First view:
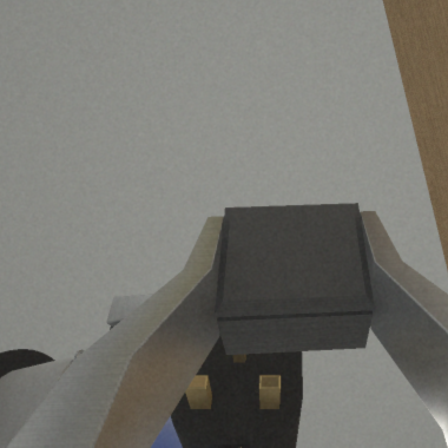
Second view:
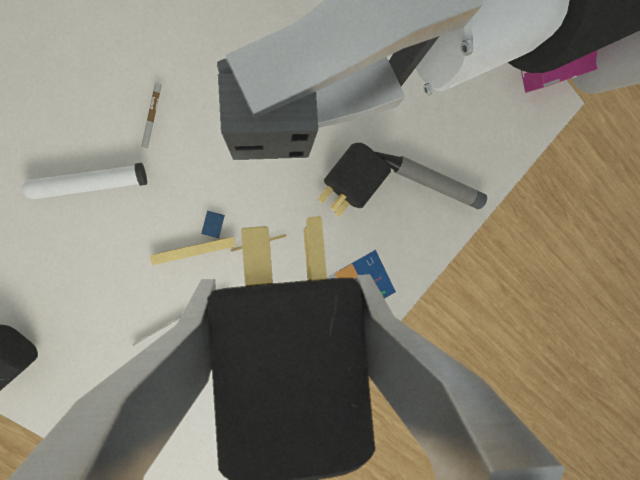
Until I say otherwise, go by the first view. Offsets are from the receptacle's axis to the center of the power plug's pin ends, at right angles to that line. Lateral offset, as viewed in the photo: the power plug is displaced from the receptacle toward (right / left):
Left
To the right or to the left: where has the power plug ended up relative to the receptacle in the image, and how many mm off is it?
To the left, 18.9 mm
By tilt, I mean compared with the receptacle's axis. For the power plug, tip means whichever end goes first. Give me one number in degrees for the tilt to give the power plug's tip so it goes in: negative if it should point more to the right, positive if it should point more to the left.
+3°
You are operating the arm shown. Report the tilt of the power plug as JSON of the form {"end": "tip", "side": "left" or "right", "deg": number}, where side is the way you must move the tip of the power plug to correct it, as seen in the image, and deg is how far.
{"end": "tip", "side": "left", "deg": 3}
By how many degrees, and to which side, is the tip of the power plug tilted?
3° to the right
